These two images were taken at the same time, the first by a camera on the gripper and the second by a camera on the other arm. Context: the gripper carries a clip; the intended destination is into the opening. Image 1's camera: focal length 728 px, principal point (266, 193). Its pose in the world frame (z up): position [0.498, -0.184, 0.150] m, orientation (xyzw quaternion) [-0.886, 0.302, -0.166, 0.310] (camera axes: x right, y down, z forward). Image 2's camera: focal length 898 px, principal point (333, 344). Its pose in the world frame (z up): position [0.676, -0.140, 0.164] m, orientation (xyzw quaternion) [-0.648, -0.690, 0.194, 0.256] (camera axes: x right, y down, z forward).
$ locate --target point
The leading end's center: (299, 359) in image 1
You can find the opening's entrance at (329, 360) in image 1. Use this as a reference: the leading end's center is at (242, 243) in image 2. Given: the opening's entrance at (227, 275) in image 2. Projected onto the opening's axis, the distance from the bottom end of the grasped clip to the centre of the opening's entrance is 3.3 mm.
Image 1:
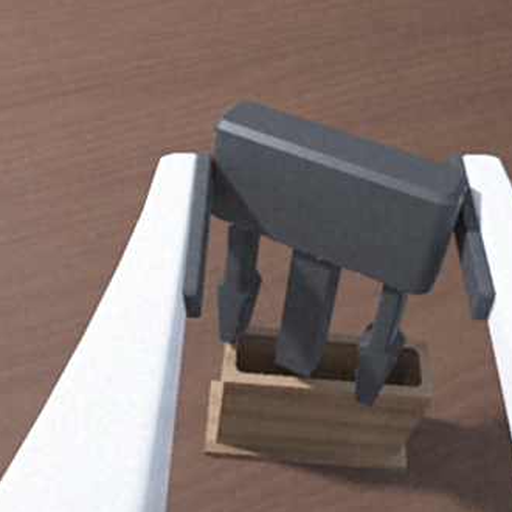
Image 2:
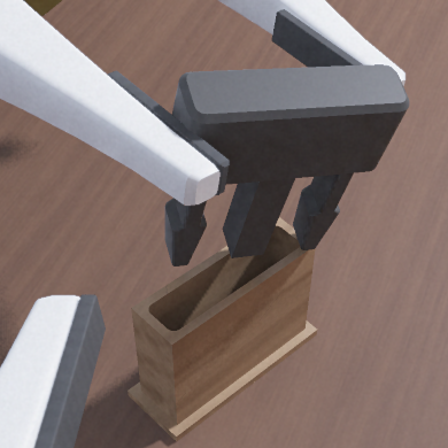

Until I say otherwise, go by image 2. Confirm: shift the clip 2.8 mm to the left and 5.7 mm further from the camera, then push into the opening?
No. That move goes the wrong way. Tilt the clip's tail end 10° to the left and 10° further from the camera, pivoting on its leading end. Twist it 26° anticlockwise, as seen from its tail end. Shift the clip 2.8 mm to the left and 5.7 mm nearer to the camera. Then slide it straight in.
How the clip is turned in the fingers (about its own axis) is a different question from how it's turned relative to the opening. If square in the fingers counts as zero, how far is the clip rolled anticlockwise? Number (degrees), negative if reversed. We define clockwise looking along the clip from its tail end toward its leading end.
-25
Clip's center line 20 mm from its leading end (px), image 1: (314, 275)
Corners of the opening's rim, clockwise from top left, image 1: (237, 333), (418, 348), (422, 388), (234, 372)
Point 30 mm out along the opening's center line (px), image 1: (362, 267)
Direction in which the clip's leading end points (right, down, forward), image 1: [-0.10, 0.82, 0.57]
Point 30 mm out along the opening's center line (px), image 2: (228, 158)
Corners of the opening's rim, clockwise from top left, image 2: (144, 308), (275, 223), (303, 244), (173, 333)
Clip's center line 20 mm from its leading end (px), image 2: (264, 183)
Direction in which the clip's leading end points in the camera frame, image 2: [-0.29, 0.44, 0.85]
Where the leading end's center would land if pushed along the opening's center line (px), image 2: (241, 254)
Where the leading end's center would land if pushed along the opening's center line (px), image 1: (297, 368)
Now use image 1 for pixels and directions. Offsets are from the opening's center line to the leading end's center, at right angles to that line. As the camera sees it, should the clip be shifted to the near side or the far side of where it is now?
the far side
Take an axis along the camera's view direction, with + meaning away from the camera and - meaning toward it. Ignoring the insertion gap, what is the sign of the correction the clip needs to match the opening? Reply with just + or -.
+
